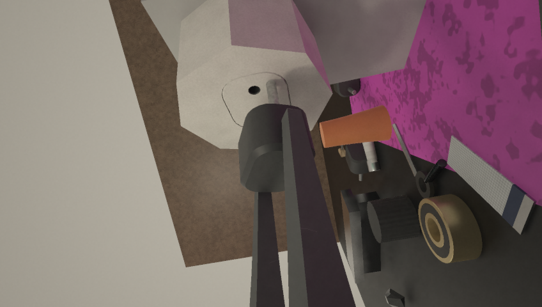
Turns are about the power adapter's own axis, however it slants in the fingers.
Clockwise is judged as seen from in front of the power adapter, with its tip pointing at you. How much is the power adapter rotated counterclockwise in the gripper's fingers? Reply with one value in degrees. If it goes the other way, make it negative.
0.0
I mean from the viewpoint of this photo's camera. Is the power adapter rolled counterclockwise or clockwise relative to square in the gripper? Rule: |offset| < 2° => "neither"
neither
